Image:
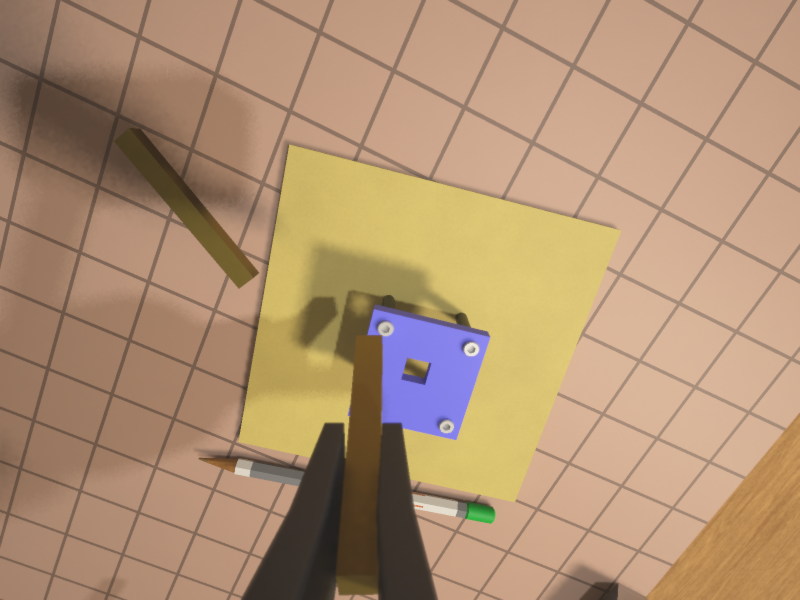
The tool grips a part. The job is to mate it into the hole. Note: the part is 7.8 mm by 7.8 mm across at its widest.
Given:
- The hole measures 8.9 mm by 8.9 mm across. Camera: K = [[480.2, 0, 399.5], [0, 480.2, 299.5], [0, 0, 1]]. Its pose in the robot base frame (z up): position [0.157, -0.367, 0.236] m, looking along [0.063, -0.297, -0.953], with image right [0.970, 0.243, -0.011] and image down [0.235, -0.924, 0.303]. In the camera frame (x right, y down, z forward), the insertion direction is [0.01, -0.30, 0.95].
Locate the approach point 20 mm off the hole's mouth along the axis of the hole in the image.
[417, 399]
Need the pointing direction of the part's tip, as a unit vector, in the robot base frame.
[-0.10, 0.29, -0.95]
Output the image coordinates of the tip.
[369, 345]
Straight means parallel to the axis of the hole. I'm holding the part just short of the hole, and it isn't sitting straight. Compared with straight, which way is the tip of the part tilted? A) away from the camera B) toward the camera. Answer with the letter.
B
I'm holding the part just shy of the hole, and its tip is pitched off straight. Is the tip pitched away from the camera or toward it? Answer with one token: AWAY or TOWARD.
TOWARD
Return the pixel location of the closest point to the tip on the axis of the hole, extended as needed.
[417, 402]
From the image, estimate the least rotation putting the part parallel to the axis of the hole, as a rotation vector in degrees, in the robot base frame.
[-17, -6, 0]
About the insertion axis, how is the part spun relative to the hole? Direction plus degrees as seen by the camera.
CCW 14.1°
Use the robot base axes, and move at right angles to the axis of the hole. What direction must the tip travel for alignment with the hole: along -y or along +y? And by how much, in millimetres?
15.2 mm -y
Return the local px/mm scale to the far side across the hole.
2.5
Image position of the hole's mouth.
[416, 371]
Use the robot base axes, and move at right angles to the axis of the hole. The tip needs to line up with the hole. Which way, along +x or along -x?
+x
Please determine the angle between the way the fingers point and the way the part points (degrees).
17.9
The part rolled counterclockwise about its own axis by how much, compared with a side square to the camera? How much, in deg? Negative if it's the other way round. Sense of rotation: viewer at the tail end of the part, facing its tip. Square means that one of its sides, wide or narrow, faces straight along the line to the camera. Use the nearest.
4.2
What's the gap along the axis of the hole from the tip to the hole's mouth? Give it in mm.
21.7 mm
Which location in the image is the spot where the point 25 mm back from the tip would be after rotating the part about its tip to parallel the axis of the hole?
[362, 383]
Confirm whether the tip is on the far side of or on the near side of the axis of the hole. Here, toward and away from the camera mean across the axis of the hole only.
near side
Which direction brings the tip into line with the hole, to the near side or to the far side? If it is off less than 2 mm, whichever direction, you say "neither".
far side
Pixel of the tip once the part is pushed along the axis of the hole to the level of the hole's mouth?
[374, 320]
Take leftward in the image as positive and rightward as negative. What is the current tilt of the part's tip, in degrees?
2.6°
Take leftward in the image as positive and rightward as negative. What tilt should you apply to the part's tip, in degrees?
-2.6°
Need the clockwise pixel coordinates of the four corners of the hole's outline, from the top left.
[407, 357], [431, 363], [425, 385], [401, 379]
